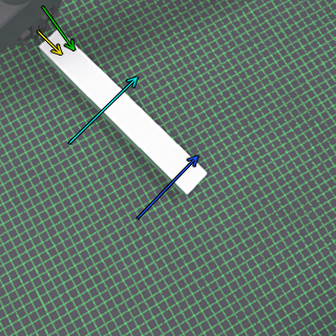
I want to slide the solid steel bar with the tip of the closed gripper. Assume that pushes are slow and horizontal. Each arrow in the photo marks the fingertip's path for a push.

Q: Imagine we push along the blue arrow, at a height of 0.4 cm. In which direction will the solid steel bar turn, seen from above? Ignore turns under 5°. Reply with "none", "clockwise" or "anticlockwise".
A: anticlockwise
